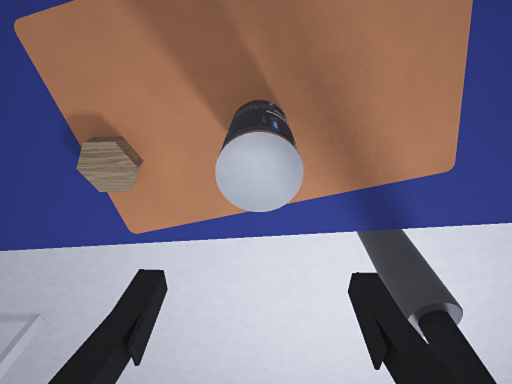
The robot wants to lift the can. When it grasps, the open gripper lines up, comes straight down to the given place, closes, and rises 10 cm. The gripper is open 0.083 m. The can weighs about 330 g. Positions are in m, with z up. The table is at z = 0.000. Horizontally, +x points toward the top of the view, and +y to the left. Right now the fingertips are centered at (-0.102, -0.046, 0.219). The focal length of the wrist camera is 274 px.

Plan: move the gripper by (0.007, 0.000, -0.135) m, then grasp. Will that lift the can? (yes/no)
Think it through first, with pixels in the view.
Open fingertips: (211, 156) and (306, 157)
Their height above the table: 0.084 m
Way in: clear.
The fingers overlap it by 0.038 m from their tips.
Width at the pads: 0.065 m
Once gripped, the pads press on it head-on.
Weight: about 330 g
Center of mass: (259, 147), 0.001 m horizontally from the middle of where it's gripped
The pads can hold that.
Answer: yes

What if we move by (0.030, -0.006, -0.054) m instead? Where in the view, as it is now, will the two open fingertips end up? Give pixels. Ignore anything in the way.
(196, 170) and (341, 172)

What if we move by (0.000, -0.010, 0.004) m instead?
(185, 286) and (374, 288)

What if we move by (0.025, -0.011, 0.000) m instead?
(183, 235) and (386, 237)

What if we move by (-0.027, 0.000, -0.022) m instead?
(185, 284) and (330, 286)

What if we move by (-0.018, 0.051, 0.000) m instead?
(67, 305) and (236, 307)

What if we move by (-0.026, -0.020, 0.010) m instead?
(211, 335) and (389, 338)

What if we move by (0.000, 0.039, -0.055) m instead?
(131, 212) and (262, 214)
